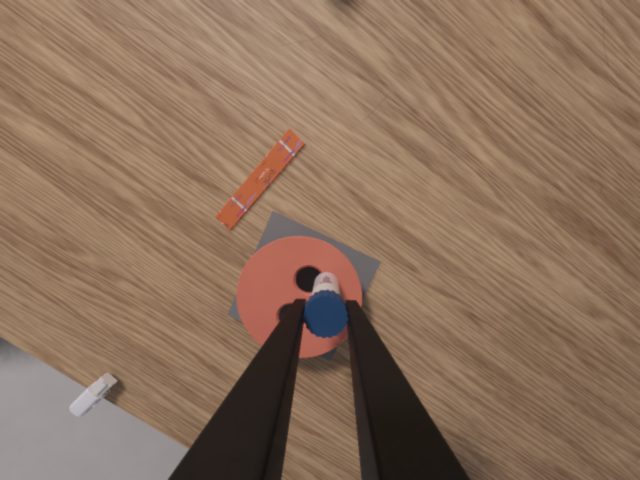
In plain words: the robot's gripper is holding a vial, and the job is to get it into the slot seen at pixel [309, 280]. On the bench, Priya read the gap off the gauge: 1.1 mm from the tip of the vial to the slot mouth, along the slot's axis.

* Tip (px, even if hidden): [326, 283]
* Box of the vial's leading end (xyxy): [315, 273, 337, 293]
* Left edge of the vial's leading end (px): [315, 281]
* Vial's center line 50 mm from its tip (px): [325, 314]
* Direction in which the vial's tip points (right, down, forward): [0.01, -0.13, 0.99]
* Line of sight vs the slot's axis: 16°
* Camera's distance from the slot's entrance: 15.9 cm
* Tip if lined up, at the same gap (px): [308, 281]
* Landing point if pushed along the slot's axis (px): [326, 283]
